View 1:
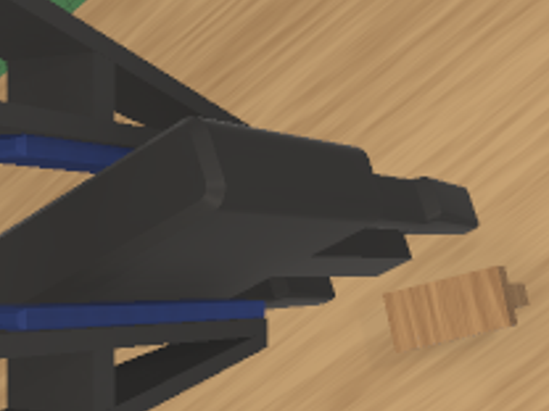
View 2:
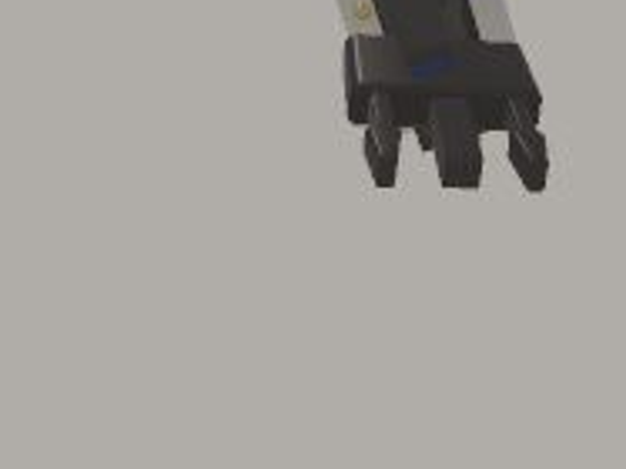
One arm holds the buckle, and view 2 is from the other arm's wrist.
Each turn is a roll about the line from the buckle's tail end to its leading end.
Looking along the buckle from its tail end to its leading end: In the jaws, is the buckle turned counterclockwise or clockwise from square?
Counterclockwise
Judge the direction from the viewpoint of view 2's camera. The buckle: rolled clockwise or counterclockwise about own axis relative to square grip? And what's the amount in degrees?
Clockwise, 23°
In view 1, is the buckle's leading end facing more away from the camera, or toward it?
Away
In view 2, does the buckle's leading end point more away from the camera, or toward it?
Toward
